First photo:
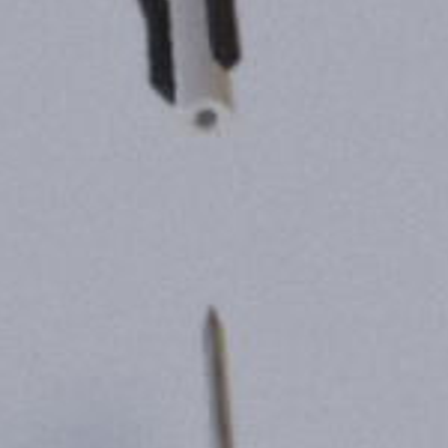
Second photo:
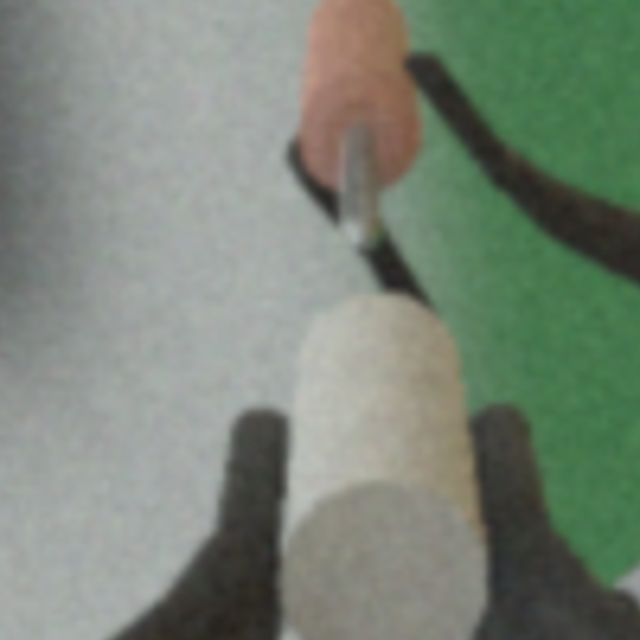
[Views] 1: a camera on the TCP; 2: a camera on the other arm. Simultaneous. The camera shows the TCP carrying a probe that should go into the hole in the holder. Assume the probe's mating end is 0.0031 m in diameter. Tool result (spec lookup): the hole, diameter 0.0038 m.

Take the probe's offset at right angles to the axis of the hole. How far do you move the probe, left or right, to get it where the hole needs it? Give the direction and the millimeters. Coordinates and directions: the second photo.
0.9 mm right

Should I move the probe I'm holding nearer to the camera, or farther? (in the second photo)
I should move it nearer.

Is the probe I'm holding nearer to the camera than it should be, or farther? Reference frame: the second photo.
It's farther than it should be.
